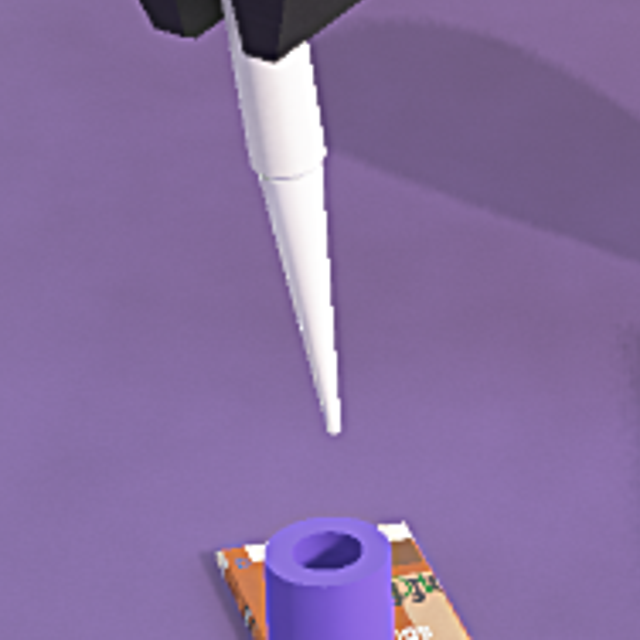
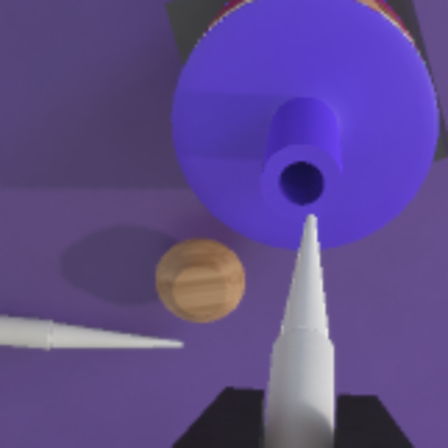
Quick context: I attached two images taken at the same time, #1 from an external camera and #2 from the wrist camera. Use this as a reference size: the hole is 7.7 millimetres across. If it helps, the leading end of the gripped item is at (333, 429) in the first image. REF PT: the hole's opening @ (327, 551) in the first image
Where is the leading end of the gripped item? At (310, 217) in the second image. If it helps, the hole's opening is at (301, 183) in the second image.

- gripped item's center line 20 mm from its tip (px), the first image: (307, 274)
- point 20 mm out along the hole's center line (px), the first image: (322, 388)
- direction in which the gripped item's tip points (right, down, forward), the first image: [0.09, 0.89, 0.45]
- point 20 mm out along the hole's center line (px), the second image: (299, 225)
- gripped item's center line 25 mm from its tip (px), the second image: (305, 309)
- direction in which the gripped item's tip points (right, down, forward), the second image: [-0.01, -0.32, 0.95]
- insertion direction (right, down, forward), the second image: [-0.03, -0.17, 0.99]
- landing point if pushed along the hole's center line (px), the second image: (311, 185)
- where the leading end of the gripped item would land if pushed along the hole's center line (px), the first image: (337, 557)
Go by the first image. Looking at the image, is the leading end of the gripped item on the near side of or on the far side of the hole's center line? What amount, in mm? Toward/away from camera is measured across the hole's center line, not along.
1.3 mm to the near side
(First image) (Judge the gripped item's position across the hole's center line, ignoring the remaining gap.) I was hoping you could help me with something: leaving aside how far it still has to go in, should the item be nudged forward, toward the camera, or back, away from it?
back
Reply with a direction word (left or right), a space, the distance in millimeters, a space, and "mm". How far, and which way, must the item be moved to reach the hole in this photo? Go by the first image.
left 1.1 mm
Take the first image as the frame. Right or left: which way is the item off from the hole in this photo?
It's off to the right.
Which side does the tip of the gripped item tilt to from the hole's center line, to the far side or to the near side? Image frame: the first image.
far side
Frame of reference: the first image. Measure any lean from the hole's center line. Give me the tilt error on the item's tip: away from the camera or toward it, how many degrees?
Away from the camera, 6°
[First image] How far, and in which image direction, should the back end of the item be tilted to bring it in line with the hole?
6° to the right
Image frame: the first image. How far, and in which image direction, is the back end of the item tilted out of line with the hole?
6° to the left
